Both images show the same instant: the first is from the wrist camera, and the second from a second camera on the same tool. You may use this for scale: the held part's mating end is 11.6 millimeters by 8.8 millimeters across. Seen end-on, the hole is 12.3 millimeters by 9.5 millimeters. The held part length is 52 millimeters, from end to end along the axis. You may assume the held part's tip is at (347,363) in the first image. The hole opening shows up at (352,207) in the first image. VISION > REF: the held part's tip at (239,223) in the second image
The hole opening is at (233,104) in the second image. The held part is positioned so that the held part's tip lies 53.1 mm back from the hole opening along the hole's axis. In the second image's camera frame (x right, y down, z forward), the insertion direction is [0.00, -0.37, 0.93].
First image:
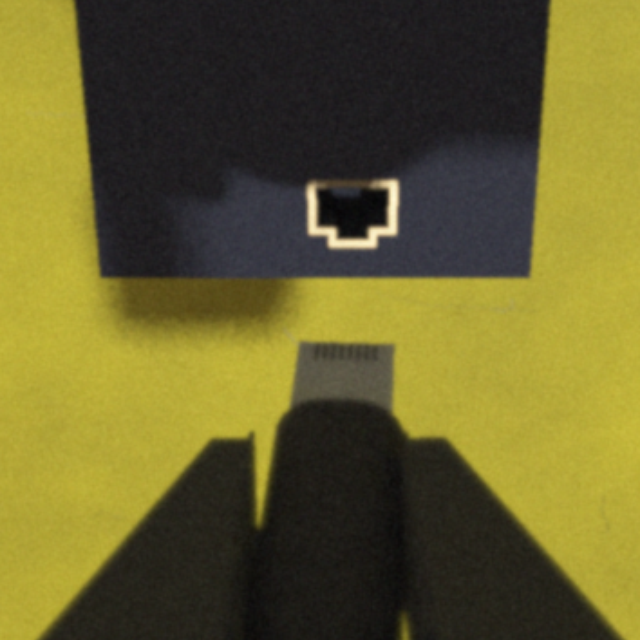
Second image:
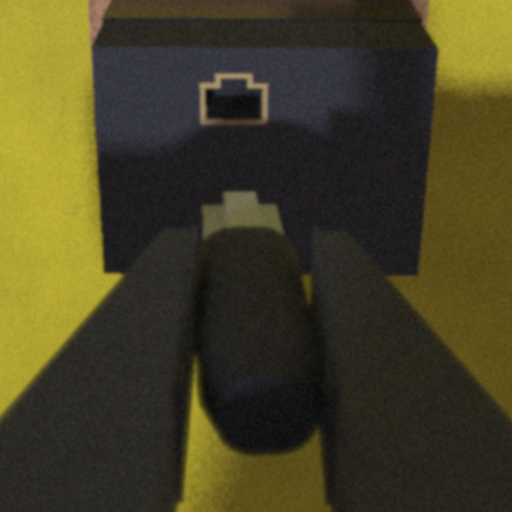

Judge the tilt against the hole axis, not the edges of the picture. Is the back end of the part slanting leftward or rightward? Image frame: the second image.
It slants rightward.
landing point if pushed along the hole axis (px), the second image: (238,103)
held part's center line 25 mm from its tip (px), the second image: (249,296)
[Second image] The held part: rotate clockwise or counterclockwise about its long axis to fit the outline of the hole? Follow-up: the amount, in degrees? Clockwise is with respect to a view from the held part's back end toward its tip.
0 degrees
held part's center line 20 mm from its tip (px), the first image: (337,469)
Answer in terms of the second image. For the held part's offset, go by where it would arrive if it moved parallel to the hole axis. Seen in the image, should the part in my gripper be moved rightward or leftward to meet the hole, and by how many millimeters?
Leftward, 1.1 mm
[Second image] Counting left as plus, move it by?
1.1 mm
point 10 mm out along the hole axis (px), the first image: (353,230)
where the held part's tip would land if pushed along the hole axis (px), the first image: (345,208)
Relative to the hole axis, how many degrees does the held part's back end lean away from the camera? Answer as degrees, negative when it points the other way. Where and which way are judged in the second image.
-6
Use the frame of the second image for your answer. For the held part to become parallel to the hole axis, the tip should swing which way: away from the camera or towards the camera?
towards
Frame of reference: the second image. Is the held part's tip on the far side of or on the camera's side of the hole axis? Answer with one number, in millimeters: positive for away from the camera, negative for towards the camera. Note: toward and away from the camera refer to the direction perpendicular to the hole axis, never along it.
-0.1
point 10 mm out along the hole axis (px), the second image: (233,121)
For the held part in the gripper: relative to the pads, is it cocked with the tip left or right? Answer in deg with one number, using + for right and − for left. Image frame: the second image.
-4
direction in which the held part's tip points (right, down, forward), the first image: [0.08, -0.51, 0.86]
